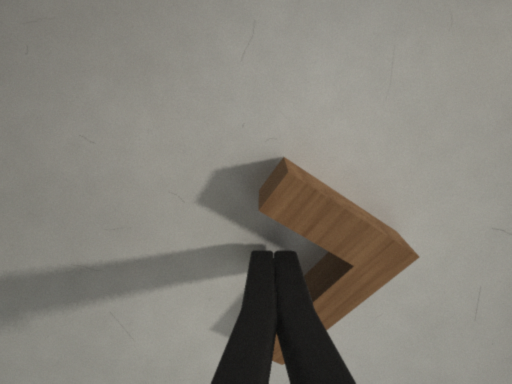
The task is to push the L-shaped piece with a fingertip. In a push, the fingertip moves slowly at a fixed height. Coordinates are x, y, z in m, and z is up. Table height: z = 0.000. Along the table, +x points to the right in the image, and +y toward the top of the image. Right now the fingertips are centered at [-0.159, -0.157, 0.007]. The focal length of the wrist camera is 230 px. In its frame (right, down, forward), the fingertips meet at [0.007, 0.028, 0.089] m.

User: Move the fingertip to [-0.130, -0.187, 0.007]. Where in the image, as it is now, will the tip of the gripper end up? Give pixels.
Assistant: [338, 317]

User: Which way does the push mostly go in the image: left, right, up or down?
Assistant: right

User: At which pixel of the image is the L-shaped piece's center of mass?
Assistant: [320, 271]

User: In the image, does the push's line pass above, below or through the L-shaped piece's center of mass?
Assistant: Below it

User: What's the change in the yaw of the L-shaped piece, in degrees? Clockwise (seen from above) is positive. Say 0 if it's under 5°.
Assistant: -32
